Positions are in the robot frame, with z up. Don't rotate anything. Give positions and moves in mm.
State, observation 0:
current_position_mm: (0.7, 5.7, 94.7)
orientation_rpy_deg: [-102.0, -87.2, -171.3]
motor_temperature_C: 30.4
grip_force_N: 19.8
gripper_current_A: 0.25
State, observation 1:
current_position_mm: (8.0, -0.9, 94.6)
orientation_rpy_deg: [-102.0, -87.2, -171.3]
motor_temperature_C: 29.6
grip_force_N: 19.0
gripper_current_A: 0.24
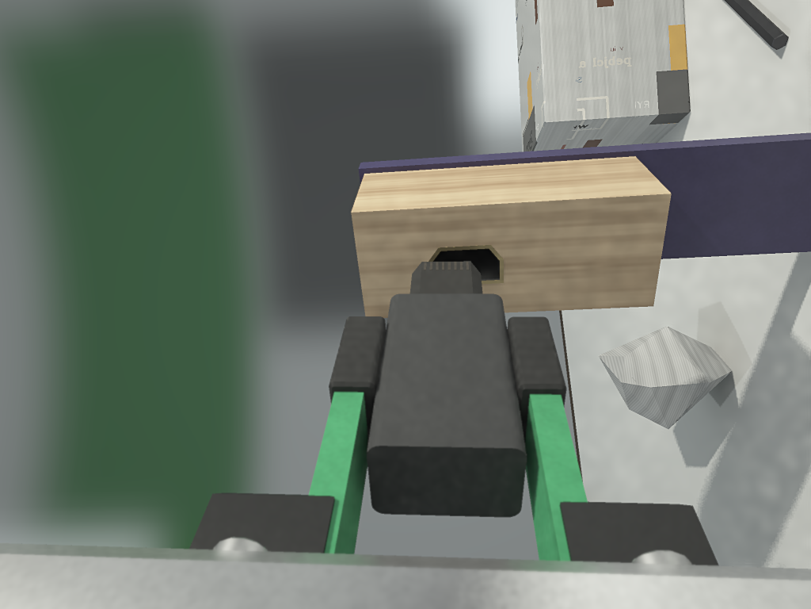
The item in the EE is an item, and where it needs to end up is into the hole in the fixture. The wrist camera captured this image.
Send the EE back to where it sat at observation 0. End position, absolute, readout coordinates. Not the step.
(0.7, 5.7, 94.7)
